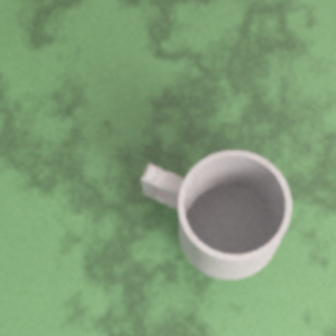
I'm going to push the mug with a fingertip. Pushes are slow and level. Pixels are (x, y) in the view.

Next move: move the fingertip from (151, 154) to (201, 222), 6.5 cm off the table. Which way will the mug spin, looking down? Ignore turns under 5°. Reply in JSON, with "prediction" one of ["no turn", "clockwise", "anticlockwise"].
{"prediction": "anticlockwise"}

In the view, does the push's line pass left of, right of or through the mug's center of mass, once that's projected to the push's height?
Left of it

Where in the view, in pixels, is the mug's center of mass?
(223, 216)

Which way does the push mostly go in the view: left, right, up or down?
down
